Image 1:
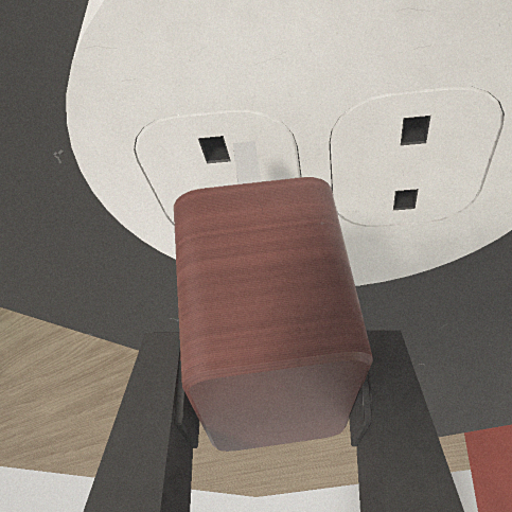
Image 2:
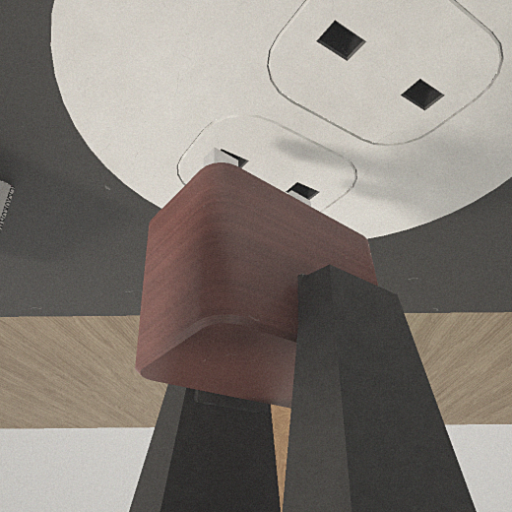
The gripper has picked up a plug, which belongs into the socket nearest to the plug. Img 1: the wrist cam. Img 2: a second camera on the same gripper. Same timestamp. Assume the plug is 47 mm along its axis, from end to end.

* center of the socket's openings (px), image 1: [226, 184]
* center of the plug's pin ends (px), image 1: [248, 190]
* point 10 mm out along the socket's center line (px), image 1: [224, 221]
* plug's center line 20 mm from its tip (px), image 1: [259, 273]
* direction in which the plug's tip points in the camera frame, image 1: [-0.14, -0.86, 0.49]
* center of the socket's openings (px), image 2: [268, 177]
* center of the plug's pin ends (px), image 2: [260, 179]
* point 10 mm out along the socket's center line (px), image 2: [267, 210]
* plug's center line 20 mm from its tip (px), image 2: [265, 250]
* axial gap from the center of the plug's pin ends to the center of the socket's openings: 7 mm
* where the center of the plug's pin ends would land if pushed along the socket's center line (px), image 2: [260, 154]
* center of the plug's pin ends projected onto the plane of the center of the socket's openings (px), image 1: [248, 163]

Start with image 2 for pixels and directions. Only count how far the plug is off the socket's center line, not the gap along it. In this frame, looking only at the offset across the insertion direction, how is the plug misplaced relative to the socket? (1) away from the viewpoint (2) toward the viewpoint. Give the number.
2

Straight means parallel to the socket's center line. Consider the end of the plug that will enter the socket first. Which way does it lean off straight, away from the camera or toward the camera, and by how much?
Away from the camera, 6°

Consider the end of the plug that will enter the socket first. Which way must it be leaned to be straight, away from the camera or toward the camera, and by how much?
Toward the camera, 6°

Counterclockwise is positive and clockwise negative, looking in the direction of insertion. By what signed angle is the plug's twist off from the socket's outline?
-7°

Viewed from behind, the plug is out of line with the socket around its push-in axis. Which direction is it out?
Clockwise

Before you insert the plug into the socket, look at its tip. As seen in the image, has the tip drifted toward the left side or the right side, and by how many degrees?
The left side, 4 degrees

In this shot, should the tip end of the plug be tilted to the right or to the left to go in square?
It should be tilted to the right.

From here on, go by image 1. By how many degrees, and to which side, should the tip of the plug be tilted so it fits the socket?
7° to the right

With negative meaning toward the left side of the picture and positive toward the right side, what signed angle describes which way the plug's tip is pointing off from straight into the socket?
-7°
